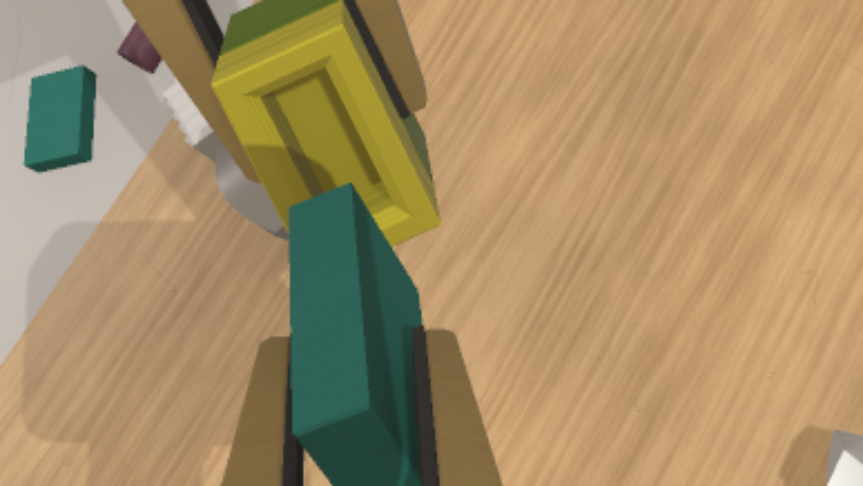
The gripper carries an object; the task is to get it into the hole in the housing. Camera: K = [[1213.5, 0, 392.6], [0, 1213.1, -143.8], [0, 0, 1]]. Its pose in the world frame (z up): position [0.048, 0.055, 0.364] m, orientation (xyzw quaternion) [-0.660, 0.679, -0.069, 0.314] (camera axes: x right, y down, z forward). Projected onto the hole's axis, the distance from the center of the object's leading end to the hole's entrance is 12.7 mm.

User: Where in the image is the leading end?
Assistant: (354, 247)

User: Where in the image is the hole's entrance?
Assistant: (327, 157)

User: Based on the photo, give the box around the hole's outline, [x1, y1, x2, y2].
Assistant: [259, 71, 394, 240]

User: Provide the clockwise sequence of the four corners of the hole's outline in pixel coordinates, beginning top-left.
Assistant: (259, 101), (325, 71), (394, 211), (330, 240)

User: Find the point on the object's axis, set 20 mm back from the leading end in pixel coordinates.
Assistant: (365, 372)

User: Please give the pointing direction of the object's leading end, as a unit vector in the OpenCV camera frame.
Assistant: [-0.09, -0.46, 0.88]

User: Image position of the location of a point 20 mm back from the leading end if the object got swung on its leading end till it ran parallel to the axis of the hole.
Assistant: (357, 330)

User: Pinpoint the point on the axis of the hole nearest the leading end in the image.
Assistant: (327, 196)

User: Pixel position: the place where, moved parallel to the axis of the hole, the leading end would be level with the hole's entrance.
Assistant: (353, 204)

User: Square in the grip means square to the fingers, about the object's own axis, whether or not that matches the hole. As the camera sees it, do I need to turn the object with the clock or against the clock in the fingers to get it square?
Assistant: with

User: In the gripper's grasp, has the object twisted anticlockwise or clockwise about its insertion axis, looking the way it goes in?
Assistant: Anticlockwise

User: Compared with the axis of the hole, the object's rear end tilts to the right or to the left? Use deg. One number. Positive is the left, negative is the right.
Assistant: -3

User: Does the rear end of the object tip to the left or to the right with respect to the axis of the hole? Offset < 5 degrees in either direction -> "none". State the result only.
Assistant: none

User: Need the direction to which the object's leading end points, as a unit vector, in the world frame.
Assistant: [0.84, 0.31, -0.44]

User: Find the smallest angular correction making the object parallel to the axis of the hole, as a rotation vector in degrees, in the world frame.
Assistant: [-4, 17, 5]

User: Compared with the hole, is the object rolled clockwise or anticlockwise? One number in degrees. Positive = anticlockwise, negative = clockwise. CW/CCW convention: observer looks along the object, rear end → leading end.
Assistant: 0

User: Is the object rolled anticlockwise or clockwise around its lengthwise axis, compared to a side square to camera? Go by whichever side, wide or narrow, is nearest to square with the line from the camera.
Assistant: Anticlockwise

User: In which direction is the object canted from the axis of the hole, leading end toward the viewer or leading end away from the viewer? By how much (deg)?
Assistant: 18 degrees toward

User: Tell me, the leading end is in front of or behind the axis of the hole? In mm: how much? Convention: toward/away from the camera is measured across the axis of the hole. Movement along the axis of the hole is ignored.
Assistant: 7.4 mm behind

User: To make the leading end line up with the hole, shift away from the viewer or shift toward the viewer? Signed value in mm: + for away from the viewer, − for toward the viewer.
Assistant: -7.4
